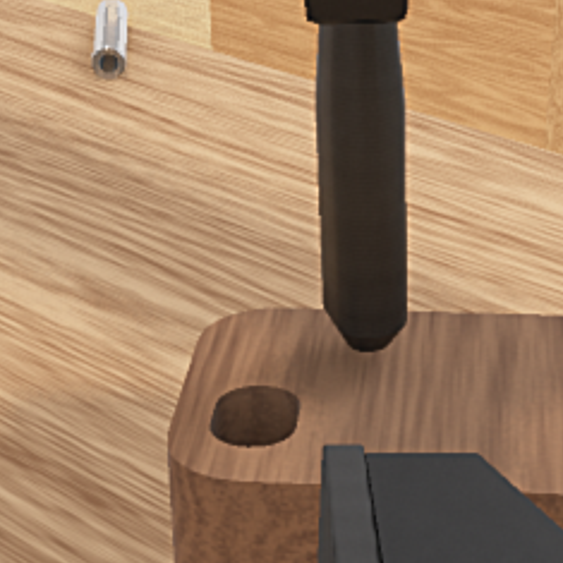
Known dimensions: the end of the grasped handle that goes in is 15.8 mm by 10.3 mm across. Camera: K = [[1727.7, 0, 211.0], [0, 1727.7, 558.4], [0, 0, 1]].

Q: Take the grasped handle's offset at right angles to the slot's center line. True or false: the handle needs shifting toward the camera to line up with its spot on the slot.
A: True

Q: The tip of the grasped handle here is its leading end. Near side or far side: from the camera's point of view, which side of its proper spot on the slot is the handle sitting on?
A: Far side

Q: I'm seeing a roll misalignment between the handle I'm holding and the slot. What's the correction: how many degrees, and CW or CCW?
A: 22° CW

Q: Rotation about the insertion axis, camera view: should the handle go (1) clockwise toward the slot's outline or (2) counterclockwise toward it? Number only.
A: 1
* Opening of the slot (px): (255, 415)
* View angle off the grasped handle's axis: 61°

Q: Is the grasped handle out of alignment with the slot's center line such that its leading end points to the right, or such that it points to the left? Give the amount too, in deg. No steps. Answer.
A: 2° right

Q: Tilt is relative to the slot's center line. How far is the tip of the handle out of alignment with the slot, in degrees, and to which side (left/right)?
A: 2 degrees, right

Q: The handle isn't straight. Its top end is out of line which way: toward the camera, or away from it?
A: toward
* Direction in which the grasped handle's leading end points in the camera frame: [0.07, 0.80, 0.59]
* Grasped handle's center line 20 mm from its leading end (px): (362, 208)

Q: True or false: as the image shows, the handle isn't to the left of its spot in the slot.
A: True

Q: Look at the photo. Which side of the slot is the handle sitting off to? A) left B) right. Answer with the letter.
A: B
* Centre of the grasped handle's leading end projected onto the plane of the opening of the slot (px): (364, 354)
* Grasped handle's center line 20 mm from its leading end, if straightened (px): (366, 205)
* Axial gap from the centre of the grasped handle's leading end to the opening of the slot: 3.0 mm
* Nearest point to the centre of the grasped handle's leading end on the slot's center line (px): (254, 396)
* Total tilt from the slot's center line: 3°
